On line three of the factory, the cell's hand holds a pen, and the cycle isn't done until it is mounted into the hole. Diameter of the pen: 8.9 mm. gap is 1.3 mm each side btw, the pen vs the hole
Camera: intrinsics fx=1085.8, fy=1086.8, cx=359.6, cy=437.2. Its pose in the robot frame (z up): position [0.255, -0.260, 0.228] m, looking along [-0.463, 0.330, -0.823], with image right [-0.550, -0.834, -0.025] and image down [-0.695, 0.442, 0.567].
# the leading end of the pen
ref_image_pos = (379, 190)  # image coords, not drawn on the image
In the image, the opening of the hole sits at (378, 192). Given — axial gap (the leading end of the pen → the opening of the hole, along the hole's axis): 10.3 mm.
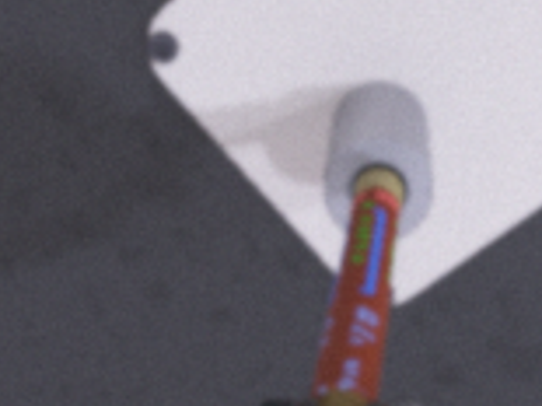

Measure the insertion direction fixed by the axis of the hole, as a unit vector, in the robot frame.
[0.00, 0.00, -1.00]

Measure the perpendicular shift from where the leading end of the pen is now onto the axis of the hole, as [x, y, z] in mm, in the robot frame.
[-3.6, 2.7, 0.0]

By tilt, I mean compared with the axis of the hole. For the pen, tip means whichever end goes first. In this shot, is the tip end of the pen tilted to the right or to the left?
It's tilted to the right.

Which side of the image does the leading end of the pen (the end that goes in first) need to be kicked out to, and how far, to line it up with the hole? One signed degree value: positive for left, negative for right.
3°

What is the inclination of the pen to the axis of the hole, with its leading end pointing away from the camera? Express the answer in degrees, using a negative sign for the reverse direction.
-1

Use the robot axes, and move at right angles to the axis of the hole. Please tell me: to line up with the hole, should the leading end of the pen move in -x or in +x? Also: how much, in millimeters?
-x, 3.6 mm

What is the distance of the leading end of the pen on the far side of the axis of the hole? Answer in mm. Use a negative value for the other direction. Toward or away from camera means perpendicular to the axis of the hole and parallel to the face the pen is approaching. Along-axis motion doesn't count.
-4.5

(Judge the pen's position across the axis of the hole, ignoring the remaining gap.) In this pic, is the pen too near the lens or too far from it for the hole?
Too near

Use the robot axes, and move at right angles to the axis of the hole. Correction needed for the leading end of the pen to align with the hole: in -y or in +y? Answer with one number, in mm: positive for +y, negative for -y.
2.7

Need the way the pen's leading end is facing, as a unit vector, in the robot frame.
[-0.02, -0.06, -1.00]
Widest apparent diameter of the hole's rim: 59 px
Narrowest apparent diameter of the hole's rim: 56 px
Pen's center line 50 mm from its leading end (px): (356, 324)
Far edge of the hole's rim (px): (377, 220)
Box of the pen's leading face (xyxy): [360, 172, 397, 208]
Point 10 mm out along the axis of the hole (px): (377, 212)
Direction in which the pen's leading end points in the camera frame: [0.08, -0.58, 0.81]
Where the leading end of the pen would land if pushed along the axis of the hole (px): (379, 170)
